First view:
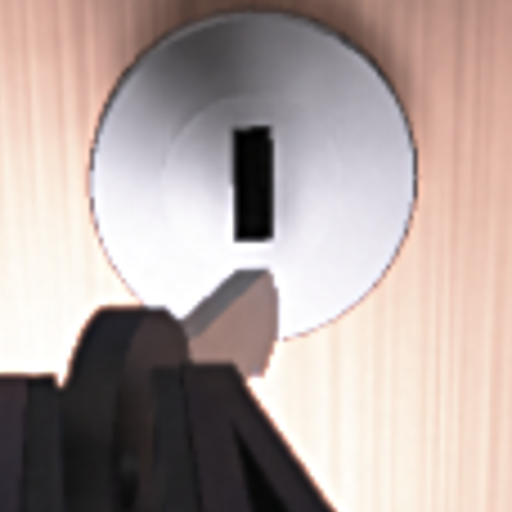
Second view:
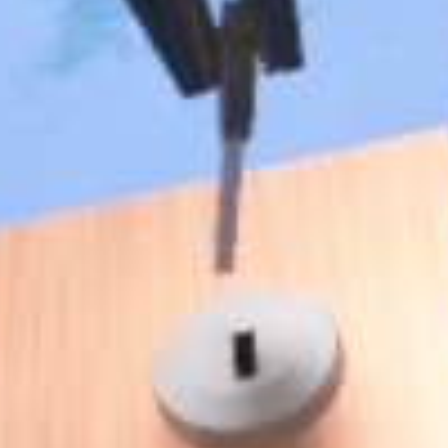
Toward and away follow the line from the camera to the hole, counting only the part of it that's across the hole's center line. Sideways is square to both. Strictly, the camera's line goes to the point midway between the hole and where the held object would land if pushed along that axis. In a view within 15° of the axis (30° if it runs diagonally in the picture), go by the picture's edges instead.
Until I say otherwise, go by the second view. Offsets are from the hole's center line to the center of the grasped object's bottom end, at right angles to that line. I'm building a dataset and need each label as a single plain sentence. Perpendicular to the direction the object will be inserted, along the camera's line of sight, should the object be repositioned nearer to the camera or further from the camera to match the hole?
It should be repositioned nearer to the camera.

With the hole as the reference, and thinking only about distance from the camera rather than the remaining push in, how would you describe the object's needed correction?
Closer to the camera

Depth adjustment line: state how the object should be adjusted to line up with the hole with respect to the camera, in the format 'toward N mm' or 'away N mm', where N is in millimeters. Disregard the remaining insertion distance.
toward 8.0 mm

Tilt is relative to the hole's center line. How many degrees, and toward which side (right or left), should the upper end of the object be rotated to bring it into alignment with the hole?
16.5° to the left

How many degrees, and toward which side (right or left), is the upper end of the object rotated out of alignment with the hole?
16.5° to the right

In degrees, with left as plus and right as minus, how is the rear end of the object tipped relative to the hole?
-16.5°
